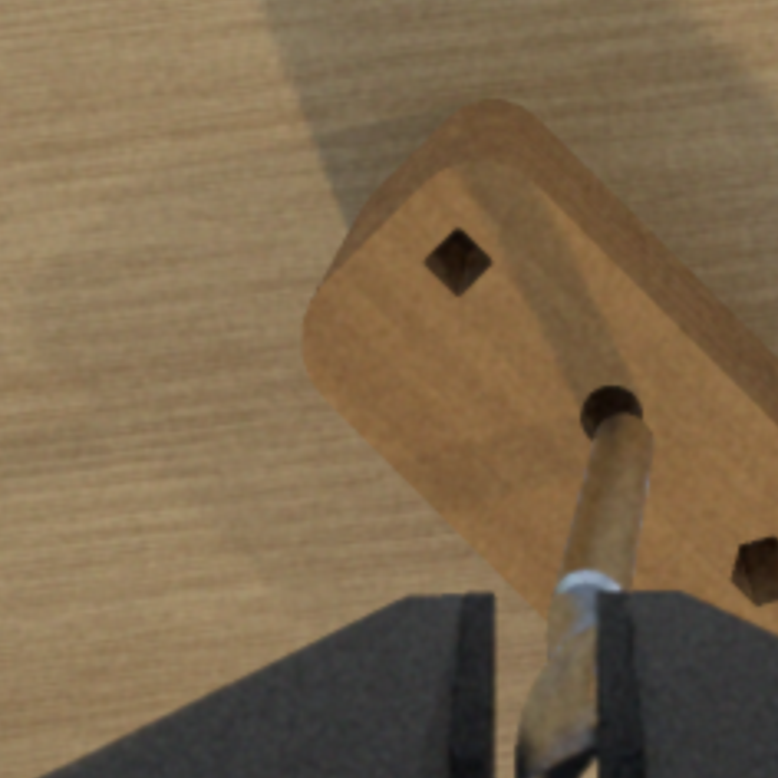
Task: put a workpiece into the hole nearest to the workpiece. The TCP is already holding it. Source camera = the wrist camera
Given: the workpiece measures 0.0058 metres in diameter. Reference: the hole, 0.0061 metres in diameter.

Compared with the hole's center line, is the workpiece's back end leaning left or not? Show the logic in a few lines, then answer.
Leading end at [624, 441]
30 mm back along its center line: [589, 604]
If it were straight, that would be at [648, 591]
The difference has a component of 60.1 px left
At about 13.31 px/mm, that's 60.1 / 13.31 = 4.5 mm
Its back end leans asin(4.5 / 30) = 9° that way, so its leading end points right
Final answer: yes
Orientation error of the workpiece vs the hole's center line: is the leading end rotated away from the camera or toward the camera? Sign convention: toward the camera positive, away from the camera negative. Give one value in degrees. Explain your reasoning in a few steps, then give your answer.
If it were straight, the workpiece would be seen about 21° from end-on
It's seen about 23° from end-on
Its back end leans 23 - 21 = 2° away from the camera, so its leading end points toward the camera
Final answer: 2
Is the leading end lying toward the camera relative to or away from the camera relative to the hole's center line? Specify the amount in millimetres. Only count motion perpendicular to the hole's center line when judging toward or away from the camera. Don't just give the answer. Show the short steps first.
Leading end at [624, 441], hole at [611, 416]
Gap along the axis ≈ 1.9 mm
Pushed straight in, it lands at [623, 434]
Its miss has a component of 19.0 px away from the camera
Scale that way ≈ 10.4 px/mm
Offset = 19.0 / 10.4 = 1.8 mm
Final answer: away, 1.8 mm
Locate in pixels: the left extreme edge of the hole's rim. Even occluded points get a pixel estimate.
[580, 421]
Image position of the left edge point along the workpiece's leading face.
[601, 443]
